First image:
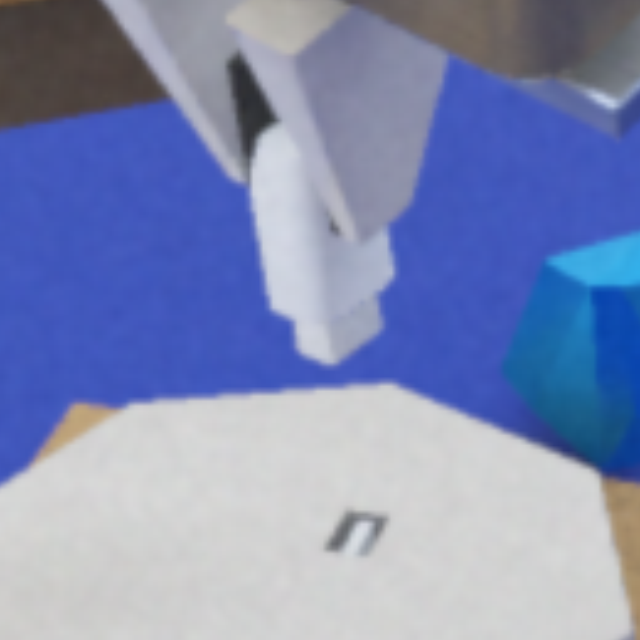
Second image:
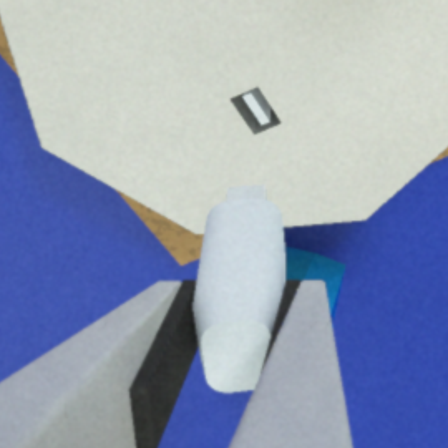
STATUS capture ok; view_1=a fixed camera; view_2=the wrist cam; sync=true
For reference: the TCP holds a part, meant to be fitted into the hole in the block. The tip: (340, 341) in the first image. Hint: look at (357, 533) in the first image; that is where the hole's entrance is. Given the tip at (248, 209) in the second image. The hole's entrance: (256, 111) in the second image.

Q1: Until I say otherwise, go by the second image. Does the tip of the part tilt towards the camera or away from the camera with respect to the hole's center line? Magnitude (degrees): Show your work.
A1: Tip at (248, 209)
30 mm back along its center line: (240, 327)
If it were straight, that would be at (233, 342)
The difference has a component of 14.3 px towards the camera
At about 4.64 px/mm, that's 14.3 / 4.64 = 3.1 mm
Its tail end leans asin(3.1 / 30) = 6° that way, so its tip points away from the camera
=> away, 6°

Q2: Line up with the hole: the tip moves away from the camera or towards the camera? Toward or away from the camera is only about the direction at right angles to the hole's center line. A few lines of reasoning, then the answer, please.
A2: The second image: tip at (248, 209), hole at (256, 111)
The first image: tip at (340, 341), hole at (357, 533)
Let g be the gap along the axis, d the offset away from the second image's camera, and s the offset to the right in the second image
s ≈ 0.9 mm
In the second image it looks 18.0 mm out along the axis: 0.56 g + 0.83 d = 18.0
In the first image it looks 27.5 mm out along the axis: 0.82 g + 0.33 d + 0.46 s = 27.5
Solving: g = 33.4 mm, d = -0.8 mm
=> away

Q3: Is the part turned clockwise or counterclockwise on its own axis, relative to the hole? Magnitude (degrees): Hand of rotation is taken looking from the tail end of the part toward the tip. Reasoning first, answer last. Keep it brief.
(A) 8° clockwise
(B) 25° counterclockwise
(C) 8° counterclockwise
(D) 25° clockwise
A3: Across its tip, its midline runs from (230, 210) to (267, 207)
Matched to the hole, that would run from (232, 217) to (265, 201)
So it's rolled about 25° clockwise
=> D
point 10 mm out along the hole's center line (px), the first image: (354, 476)
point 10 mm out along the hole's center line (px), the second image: (252, 137)
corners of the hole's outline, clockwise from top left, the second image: (229, 98), (258, 86), (282, 123), (254, 135)
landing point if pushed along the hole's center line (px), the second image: (260, 109)
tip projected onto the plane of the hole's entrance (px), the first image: (349, 532)

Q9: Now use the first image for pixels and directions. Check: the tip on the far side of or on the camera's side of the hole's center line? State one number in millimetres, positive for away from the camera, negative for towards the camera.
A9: 0.3

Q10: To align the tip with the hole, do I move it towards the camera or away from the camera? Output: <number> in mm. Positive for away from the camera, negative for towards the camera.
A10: -0.3
